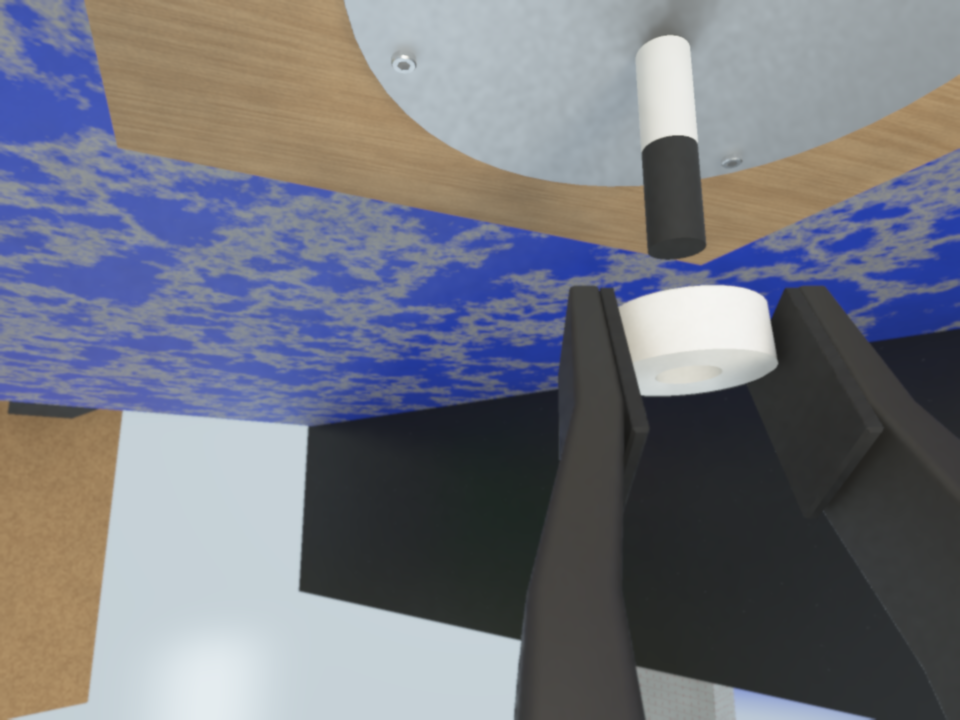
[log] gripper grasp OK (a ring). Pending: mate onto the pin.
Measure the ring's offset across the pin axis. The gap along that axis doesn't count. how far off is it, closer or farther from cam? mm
farther, 1.5 mm
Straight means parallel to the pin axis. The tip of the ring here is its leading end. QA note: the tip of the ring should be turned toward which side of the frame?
Right
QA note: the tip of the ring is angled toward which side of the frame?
Left
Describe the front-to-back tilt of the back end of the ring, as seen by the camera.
Leaning toward the camera
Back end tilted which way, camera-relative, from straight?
Toward the camera.
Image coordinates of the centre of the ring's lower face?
[680, 318]
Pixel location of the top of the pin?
[676, 249]
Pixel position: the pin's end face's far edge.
[677, 259]
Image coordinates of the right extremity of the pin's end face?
[706, 245]
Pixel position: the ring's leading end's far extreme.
[682, 342]
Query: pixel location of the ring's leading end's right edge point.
[766, 306]
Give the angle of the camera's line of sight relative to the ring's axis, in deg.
70°
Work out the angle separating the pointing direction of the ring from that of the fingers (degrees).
28°
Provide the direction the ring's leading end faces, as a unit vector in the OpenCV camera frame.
[-0.03, -0.95, 0.30]
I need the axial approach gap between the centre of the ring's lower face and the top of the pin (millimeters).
12.6 mm
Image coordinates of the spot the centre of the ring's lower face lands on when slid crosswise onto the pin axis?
[681, 315]
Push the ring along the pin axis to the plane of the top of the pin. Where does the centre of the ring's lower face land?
[675, 252]
